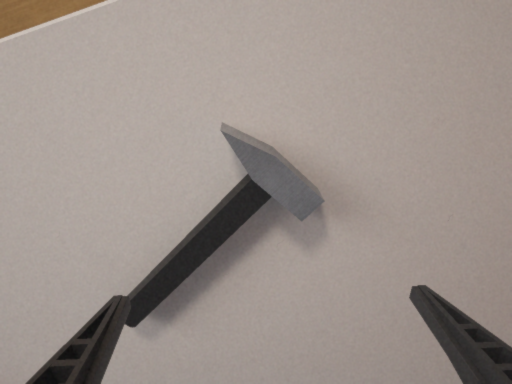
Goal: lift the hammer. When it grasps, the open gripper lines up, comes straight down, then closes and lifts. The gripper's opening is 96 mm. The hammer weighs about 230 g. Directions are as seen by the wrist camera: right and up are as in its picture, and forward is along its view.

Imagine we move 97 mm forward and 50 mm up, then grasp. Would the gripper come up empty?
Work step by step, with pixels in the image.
Open fingertips: (189, 171) and (338, 169)
Their height above the table: 12 mm
Way in: clear.
The fingers overlap it by 9 mm from their tips.
Width at the pads: 32 mm
Once gripped, the pads press on it about 10° from head-on.
Weight: about 230 g
Center of mass: (265, 185), 12 mm horizontally from the middle of where it's gripped
The pads can hold that.
Answer: No

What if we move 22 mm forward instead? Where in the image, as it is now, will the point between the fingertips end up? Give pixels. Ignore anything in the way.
(270, 278)

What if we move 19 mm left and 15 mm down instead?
(218, 340)

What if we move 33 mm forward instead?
(268, 272)
